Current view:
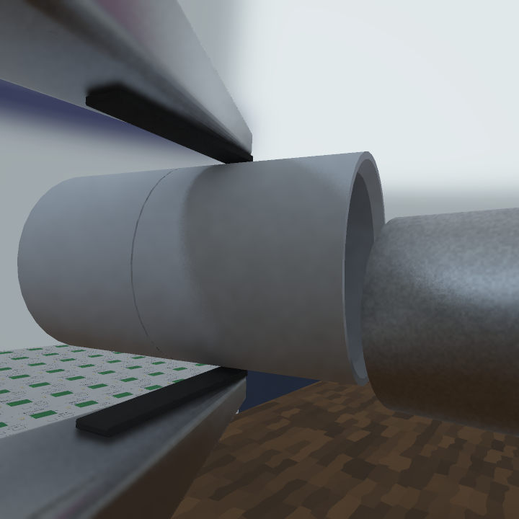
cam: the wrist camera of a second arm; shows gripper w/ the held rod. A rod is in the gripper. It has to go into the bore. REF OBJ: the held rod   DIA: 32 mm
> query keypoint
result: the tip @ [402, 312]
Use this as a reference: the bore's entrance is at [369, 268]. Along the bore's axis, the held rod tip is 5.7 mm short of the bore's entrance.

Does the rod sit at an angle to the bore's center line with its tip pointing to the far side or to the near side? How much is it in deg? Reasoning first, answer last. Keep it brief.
If it were straight, the rod would be seen about 84° from end-on
It's seen about 70° from end-on
Its tail end leans 84 - 70 = 14° to the near side, so its tip points to the far side
=> 14° to the far side
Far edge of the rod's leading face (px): [432, 309]
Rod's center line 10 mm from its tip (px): [467, 316]
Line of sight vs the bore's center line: 80°
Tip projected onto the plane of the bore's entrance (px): [368, 309]
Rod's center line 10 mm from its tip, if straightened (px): [468, 316]
